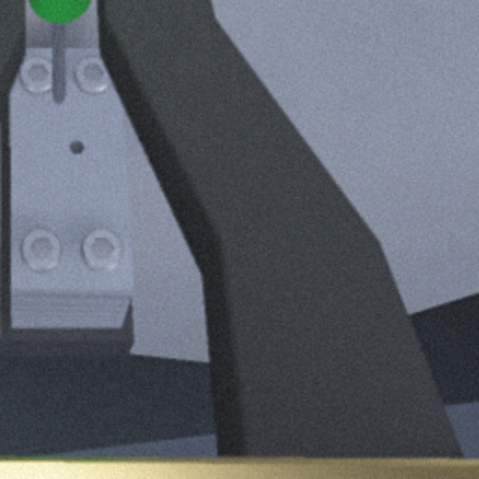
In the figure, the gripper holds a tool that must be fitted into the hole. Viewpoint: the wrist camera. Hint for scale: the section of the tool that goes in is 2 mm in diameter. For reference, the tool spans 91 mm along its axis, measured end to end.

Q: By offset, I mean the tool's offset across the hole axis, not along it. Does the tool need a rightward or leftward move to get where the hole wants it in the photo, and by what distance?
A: Rightward, 4 mm

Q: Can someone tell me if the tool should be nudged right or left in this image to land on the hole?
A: It should be nudged right.

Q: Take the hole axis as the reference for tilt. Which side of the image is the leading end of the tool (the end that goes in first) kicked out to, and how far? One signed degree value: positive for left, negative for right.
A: -1.7°

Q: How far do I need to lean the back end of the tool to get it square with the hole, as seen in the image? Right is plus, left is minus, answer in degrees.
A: 1.7°

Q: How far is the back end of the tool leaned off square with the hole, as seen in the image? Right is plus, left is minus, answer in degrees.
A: -1.7°
